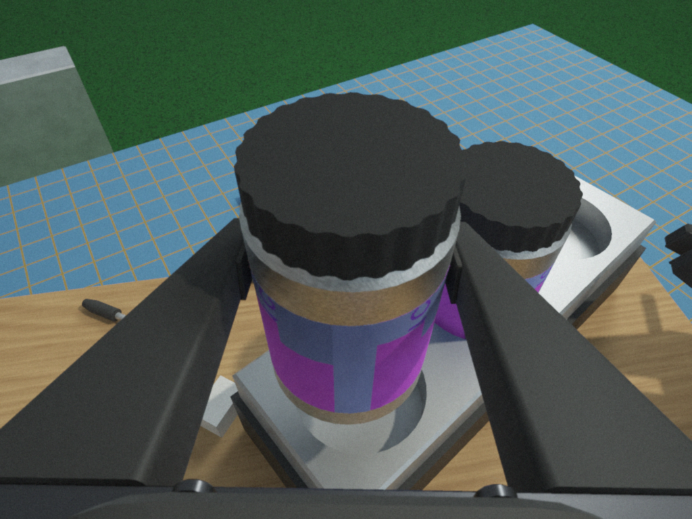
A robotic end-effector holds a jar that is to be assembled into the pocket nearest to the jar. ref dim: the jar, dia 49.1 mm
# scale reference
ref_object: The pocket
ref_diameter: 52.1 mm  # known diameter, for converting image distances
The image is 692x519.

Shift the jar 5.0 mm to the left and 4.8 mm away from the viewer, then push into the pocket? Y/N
No. That move goes the wrong way. Shift the jar 5.0 mm to the right and 4.8 mm away from the viewer. Then push it straight in.
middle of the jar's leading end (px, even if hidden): (347, 353)
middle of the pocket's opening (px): (360, 386)
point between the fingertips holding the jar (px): (349, 236)
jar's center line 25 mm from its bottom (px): (348, 310)
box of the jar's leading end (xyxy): [279, 298, 415, 420]
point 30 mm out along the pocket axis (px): (362, 347)
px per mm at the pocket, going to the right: 2.5
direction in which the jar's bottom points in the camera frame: [-0.01, 0.66, 0.75]
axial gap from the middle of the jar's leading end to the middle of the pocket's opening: 33.7 mm
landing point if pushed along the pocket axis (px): (346, 397)
